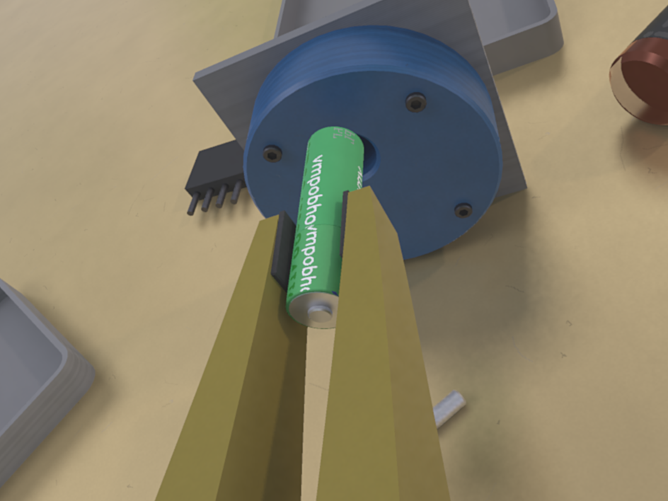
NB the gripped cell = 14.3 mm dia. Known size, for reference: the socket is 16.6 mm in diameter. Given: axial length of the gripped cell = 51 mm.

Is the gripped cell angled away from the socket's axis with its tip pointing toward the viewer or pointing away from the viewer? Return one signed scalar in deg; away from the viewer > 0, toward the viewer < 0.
-1.8
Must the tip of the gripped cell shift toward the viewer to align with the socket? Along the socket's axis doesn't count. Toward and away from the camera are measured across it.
No
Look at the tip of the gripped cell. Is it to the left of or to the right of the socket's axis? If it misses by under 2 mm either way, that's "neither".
Left
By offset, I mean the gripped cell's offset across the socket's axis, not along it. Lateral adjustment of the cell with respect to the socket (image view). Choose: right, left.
Right
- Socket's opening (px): [347, 159]
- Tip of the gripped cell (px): [335, 148]
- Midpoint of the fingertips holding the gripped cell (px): [329, 223]
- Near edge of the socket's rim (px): [348, 135]
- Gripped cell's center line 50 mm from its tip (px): [320, 311]
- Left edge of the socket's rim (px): [318, 157]
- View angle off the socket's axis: 40.0°
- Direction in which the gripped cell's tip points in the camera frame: [0.05, -0.78, 0.62]
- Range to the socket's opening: 17.6 cm
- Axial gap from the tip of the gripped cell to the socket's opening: 12 mm
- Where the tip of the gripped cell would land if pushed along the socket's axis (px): [337, 119]
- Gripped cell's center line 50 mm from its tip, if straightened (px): [324, 307]
